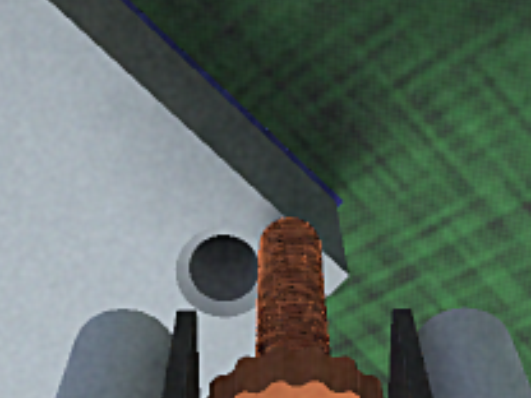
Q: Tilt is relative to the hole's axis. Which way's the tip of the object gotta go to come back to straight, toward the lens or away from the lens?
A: Away
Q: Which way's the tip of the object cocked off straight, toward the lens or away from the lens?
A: Toward
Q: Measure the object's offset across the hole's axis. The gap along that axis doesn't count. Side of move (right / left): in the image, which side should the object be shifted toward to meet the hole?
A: Left
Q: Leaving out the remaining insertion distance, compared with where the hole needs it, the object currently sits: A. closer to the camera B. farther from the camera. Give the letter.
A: A
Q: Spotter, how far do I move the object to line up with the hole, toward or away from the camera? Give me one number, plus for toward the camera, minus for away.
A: -5.2 mm
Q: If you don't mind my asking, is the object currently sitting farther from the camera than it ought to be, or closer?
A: closer
